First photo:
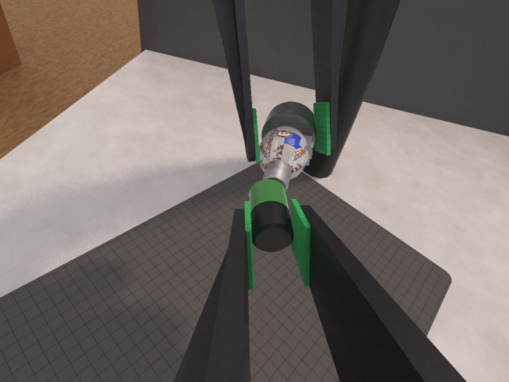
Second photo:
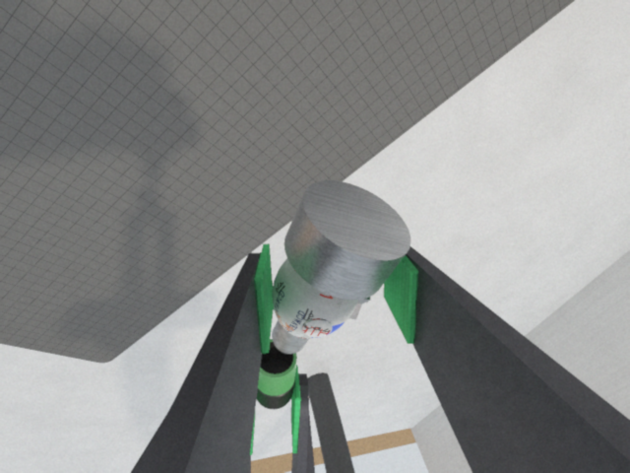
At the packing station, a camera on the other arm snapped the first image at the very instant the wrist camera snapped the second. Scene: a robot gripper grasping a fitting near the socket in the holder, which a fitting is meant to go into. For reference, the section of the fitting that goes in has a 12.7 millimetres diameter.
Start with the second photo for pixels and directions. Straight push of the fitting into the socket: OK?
No. Tilt the fitting's tail end 15.7° left, pivoting on its tip. Move the fitting 3.8 mm left and 2.5 mm to the near side. Then slide it straight in.
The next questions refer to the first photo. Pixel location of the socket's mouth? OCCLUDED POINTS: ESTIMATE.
(267, 193)
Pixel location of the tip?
(274, 186)
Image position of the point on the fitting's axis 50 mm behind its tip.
(289, 133)
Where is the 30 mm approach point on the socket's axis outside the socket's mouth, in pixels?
(262, 156)
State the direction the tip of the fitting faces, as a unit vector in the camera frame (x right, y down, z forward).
[-0.22, 0.63, -0.74]
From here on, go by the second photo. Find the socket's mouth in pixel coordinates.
(275, 357)
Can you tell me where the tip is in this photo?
(287, 340)
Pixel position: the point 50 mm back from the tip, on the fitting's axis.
(342, 243)
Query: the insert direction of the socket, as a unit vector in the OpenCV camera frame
[-0.09, 0.75, 0.66]
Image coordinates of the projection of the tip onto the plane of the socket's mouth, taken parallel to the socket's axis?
(286, 351)
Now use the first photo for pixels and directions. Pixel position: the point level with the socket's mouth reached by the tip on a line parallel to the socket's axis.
(275, 197)
